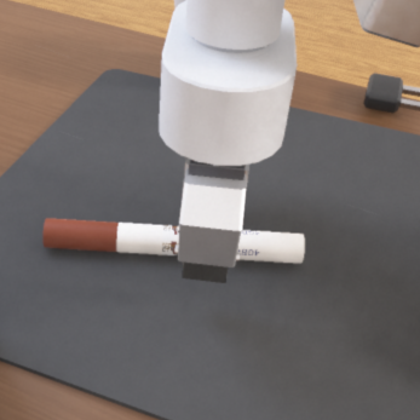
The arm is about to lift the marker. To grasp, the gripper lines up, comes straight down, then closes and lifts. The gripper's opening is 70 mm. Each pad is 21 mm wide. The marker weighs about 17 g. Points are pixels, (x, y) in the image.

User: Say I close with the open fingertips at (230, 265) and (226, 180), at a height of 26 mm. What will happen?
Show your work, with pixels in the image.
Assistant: Way in: clear.
Between the pads: nothing. They close 10 mm short of it.
Answer: The fingers miss it, and close on air.
